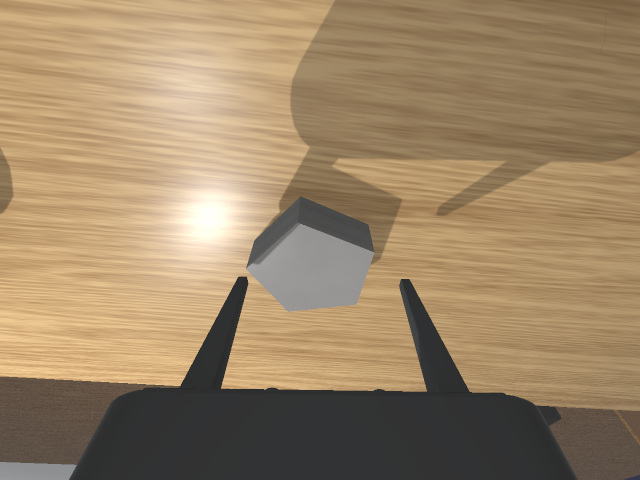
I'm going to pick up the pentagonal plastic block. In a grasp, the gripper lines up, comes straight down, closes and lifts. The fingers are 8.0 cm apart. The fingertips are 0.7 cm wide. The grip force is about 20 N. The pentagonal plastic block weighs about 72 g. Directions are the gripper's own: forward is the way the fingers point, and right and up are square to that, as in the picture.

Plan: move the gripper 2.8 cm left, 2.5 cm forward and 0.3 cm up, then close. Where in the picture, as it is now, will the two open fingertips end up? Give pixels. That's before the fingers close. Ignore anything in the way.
(208, 243) and (345, 246)

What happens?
A finger hits the pentagonal plastic block on the way in.

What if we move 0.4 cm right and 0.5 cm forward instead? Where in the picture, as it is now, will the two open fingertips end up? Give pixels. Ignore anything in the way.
(256, 272) and (404, 275)
